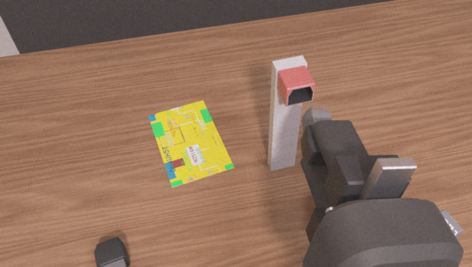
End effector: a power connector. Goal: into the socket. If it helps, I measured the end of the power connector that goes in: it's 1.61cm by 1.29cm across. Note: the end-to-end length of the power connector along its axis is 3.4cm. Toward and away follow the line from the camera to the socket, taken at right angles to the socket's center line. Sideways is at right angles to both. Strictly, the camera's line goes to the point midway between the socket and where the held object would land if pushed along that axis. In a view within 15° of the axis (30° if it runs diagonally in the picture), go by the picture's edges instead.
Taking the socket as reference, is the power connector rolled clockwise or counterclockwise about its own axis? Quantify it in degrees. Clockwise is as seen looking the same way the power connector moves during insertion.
10° clockwise
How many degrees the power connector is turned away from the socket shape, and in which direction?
10° clockwise
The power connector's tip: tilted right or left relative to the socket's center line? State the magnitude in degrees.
14° right
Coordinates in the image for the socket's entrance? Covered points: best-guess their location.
[300, 95]
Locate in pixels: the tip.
[317, 114]
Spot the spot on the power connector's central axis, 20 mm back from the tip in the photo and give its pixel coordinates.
[321, 140]
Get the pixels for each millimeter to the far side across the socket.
1.0
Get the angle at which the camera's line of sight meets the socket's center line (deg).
49
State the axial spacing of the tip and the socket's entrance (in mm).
18.0
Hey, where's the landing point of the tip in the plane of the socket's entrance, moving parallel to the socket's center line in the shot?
[306, 94]
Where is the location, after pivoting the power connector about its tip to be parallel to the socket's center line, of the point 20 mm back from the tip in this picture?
[330, 138]
